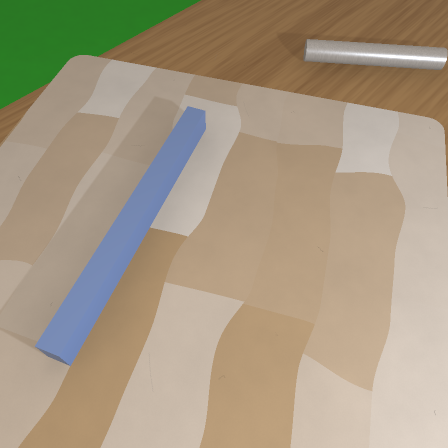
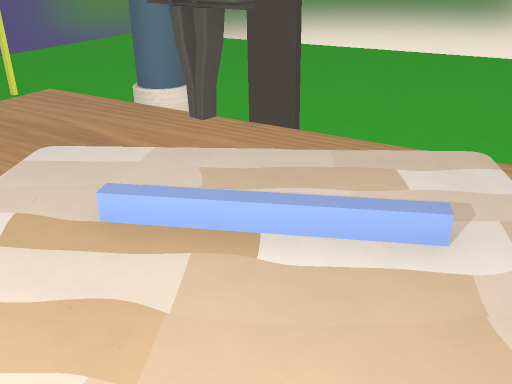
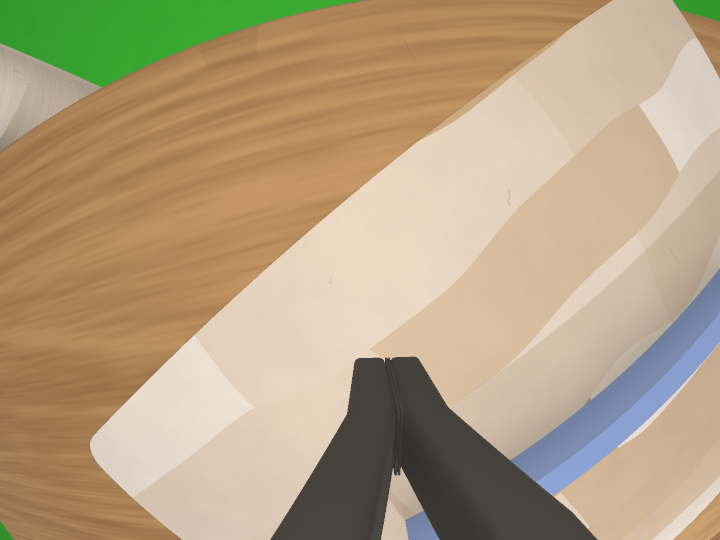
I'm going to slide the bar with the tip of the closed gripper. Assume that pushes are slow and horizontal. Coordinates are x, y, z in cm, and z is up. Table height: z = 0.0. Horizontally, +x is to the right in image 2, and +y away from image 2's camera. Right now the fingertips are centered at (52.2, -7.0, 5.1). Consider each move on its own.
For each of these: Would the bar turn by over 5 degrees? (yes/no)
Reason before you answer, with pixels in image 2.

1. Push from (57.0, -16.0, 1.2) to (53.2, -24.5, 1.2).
Center of mass: (266, 212)
Path: (254, 191) to (196, 245)
Looking along the push, its line passes 2.5 cm right of the center of mass.
Pushing on the right turns it counterclockwise.
Answer: yes

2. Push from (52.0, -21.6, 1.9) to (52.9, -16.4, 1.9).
Center of mass: (266, 212)
Path: (184, 216) to (203, 186)
Looking along the push, its line passes 5.6 cm left of the center of mass.
Pushing on the left turns it clockwise.
Answer: yes

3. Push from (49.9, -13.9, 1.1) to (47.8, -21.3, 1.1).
Center of mass: (266, 212)
Path: (171, 183) to (129, 224)
Looking along the push, its line passes 9.4 cm right of the center of mass.
Pushing on the right turns it counterclockwise.
Answer: yes

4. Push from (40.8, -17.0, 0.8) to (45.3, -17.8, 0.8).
Center of mass: (266, 212)
Path: (54, 205) to (107, 208)
Looking along the push, its line passes 0.1 cm right of the center of mass.
That leaves almost no lever to turn it.
Answer: no
